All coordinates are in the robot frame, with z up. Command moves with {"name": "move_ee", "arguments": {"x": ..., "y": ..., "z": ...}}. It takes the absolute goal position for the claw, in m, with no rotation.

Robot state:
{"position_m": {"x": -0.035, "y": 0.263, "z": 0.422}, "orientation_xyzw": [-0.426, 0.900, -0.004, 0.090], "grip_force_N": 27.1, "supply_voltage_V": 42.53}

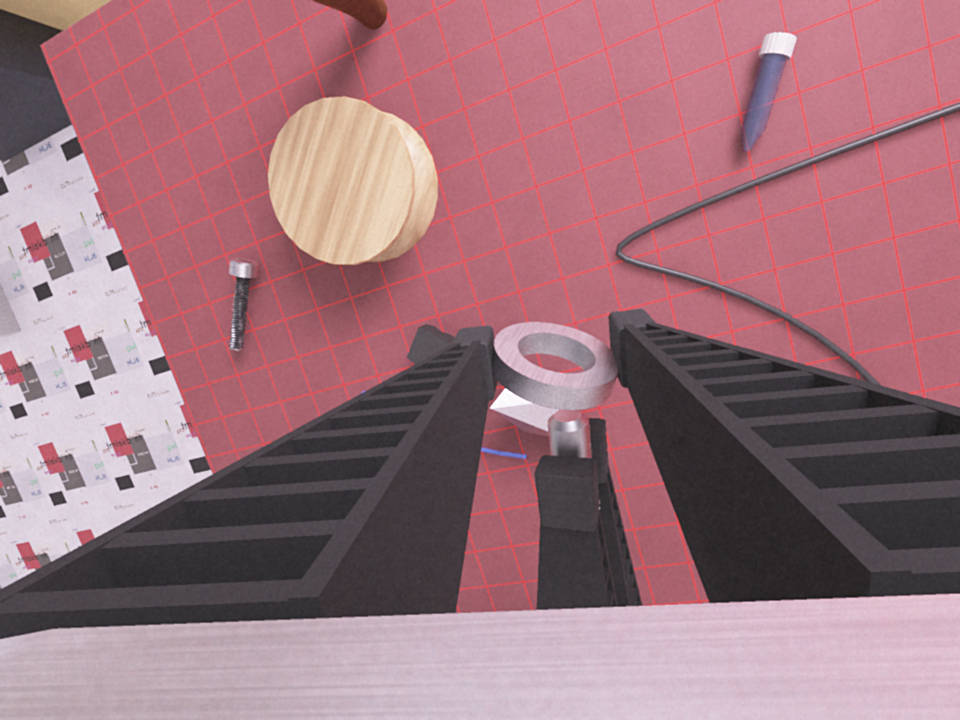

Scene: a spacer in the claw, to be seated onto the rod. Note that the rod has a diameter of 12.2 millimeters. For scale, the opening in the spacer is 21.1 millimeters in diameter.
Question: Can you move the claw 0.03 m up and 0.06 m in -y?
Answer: {"name": "move_ee", "arguments": {"x": -0.035, "y": 0.203, "z": 0.452}}
